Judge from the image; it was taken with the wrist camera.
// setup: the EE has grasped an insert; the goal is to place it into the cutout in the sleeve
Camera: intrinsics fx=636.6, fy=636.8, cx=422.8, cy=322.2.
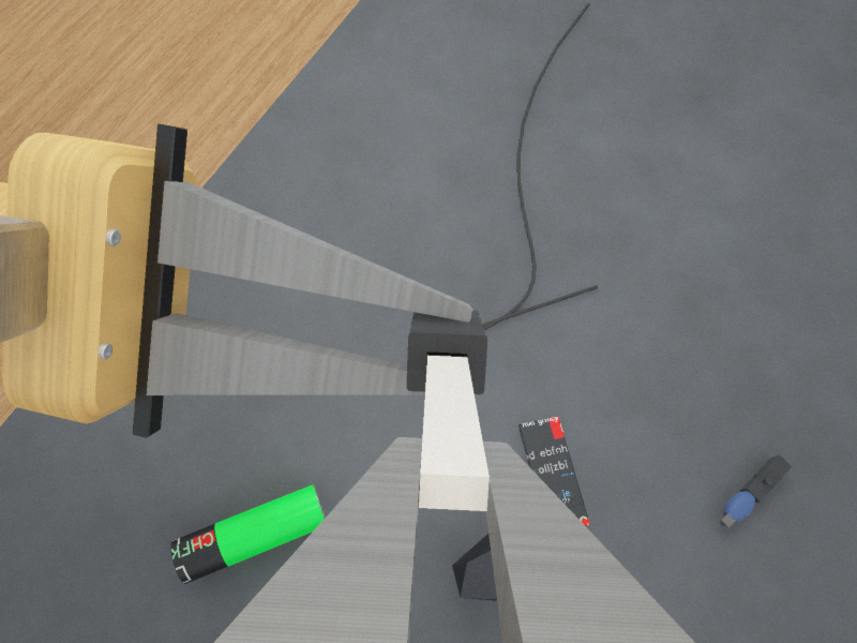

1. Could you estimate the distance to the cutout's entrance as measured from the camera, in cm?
17.5 cm
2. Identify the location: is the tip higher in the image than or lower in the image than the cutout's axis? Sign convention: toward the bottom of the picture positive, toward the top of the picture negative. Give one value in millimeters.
0
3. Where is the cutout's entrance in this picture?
[446, 363]
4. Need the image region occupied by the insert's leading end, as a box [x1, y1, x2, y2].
[426, 355, 467, 377]
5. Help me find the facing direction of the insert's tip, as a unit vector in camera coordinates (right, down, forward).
[0.02, -0.19, 0.98]
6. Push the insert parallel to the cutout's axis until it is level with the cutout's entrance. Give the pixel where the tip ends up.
[446, 363]
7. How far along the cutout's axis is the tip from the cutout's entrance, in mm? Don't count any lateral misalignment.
Can't tell exactly when looking along the axis: probably 0 to 18 mm. A look from the side would help.
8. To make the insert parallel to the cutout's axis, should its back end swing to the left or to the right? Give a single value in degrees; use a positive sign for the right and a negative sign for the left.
0
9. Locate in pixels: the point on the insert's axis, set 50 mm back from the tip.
[450, 434]
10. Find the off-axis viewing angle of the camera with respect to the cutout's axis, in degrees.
15°
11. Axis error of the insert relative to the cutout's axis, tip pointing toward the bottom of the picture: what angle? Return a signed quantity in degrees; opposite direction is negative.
0
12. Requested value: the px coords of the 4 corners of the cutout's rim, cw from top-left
[426, 351], [467, 353], [466, 375], [425, 373]
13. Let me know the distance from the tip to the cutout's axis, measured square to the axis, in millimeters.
0 mm
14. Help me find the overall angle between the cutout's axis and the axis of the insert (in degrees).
0°
